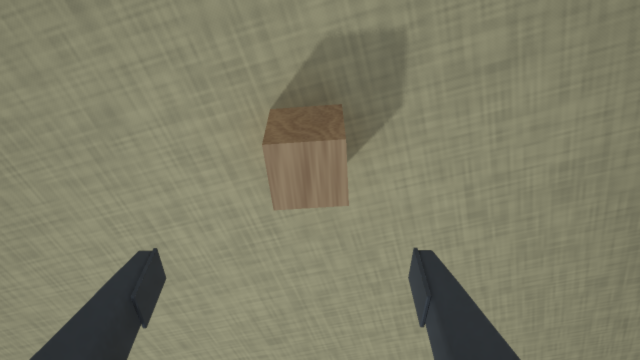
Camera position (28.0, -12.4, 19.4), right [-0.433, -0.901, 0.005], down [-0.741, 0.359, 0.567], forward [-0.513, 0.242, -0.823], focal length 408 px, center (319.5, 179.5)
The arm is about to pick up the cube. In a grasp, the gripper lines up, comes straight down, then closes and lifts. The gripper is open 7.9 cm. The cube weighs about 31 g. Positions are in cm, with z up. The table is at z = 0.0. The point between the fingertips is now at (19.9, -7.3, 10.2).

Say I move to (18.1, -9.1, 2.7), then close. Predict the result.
It's held firmly, and lifts cleanly.

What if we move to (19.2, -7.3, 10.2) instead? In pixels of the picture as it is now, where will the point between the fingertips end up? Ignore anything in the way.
(296, 276)

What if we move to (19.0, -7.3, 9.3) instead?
(298, 261)

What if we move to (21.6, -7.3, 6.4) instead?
(270, 158)

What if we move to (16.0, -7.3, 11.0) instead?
(337, 351)

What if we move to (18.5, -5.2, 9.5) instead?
(255, 291)

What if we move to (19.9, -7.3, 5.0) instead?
(294, 173)

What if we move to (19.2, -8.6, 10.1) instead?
(330, 261)
